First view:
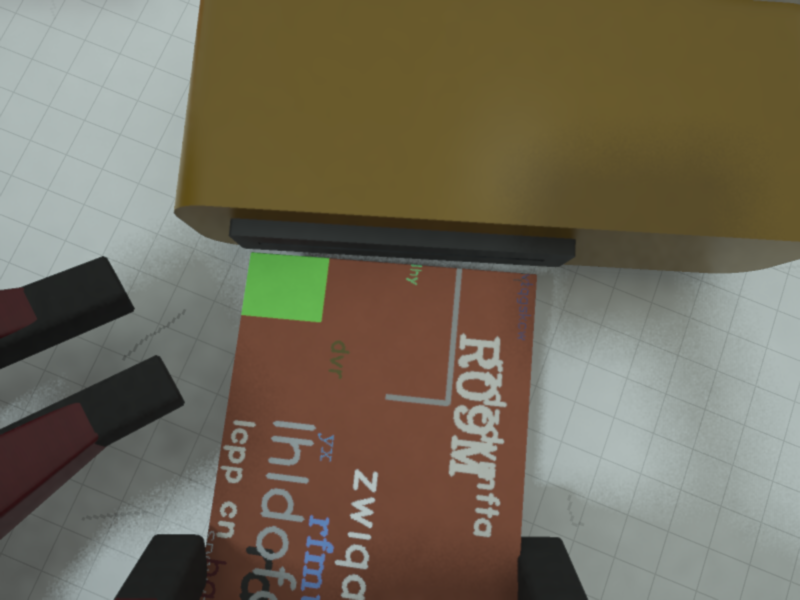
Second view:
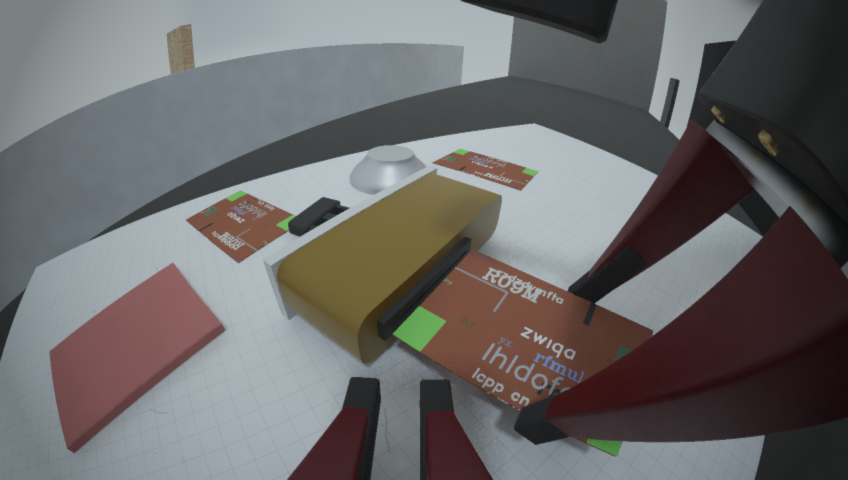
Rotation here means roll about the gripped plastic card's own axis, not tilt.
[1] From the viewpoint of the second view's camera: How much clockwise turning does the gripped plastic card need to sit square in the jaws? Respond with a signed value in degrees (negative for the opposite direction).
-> 6.7

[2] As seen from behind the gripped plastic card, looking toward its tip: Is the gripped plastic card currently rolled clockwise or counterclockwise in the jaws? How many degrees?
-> 6.7 degrees counterclockwise

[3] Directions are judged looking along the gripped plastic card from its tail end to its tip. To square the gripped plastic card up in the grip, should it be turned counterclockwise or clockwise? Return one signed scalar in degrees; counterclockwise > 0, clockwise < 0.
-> -6.7

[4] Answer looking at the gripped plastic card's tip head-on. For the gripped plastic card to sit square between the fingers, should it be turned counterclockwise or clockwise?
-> Counterclockwise
